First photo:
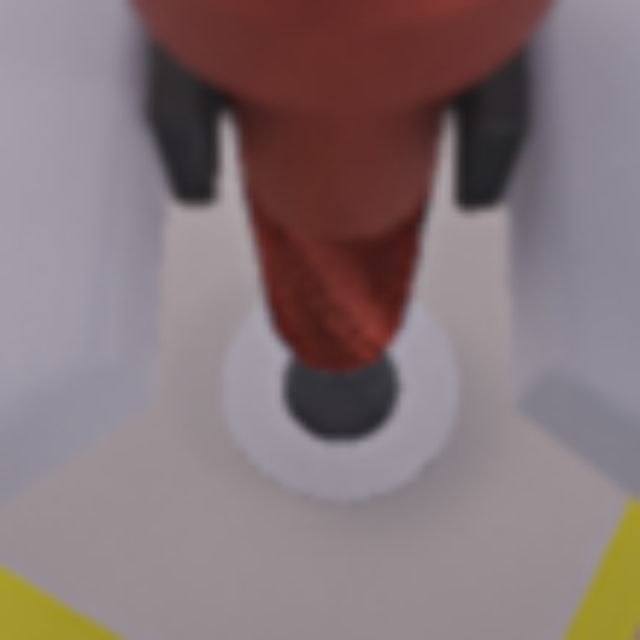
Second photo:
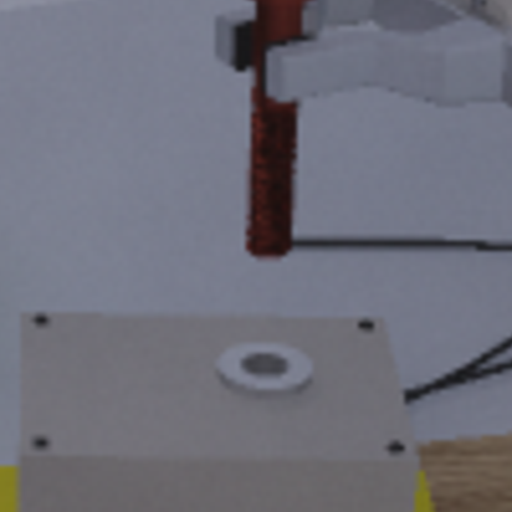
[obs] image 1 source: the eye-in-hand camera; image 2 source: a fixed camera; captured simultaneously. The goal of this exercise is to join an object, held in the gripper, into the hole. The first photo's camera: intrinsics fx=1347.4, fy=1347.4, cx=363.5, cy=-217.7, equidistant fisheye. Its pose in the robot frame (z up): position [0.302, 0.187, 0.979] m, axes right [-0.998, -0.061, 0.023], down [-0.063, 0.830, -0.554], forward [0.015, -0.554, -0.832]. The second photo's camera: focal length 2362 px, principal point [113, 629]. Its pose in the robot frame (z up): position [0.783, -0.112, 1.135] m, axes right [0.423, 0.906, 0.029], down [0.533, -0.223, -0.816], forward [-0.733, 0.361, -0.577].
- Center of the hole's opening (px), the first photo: [340, 386]
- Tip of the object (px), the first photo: [337, 307]
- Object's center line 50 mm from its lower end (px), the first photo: [339, 78]
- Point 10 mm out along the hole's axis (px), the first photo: [341, 372]
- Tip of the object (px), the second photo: [268, 249]
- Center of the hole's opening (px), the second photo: [265, 365]
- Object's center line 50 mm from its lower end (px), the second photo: [276, 64]
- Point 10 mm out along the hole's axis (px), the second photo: [267, 331]
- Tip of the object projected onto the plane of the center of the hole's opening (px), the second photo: [260, 367]
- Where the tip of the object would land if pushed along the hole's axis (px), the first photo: [335, 368]
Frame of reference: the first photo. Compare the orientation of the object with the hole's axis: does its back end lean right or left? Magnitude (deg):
0 deg
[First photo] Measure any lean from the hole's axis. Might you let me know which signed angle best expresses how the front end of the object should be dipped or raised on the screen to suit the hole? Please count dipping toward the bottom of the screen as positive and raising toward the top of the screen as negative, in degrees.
-2°
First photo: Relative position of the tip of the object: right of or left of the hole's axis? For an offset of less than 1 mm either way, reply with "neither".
neither
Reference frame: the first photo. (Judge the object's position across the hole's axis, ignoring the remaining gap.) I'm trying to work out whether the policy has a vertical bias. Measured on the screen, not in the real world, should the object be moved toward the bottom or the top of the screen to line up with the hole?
Bottom
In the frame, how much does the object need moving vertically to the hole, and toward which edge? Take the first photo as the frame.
2.0 mm, toward the bottom edge
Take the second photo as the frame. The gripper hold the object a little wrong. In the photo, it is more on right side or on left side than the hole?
Left side
